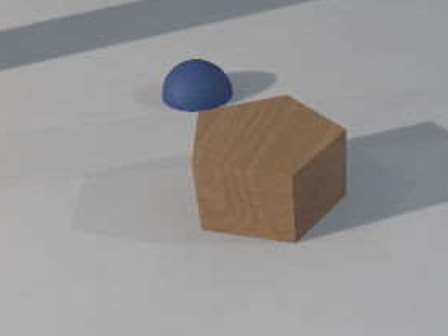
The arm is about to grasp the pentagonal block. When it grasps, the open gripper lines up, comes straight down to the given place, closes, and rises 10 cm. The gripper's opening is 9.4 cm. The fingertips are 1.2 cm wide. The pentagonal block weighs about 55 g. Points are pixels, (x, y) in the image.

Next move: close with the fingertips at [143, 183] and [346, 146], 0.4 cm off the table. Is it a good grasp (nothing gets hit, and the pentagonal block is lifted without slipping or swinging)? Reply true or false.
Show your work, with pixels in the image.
Way in: clear.
The fingers overlap it by 2.9 cm from their tips.
Width at the pads: 4.6 cm
Once gripped, the pads press on it about 20° from head-on.
Weight: about 55 g
Center of mass: [266, 166], 2.5 cm horizontally from the middle of where it's gripped
The pads can hold that.
Answer: true
